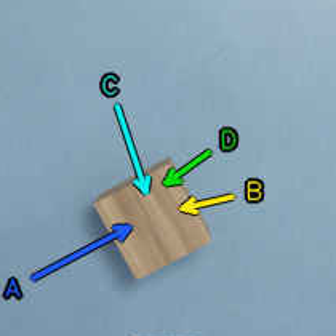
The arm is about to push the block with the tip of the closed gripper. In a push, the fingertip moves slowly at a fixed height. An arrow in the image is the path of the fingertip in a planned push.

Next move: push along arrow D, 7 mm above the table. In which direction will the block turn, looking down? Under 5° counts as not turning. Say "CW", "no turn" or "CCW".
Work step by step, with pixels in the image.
The push goes from (209, 152) to (166, 183).
In the image, it goes mostly left.
The center of mass is at (153, 217).
The push's line passes above the center of mass.
Pushing left, above the center of mass, turns it counterclockwise.
Answer: CCW
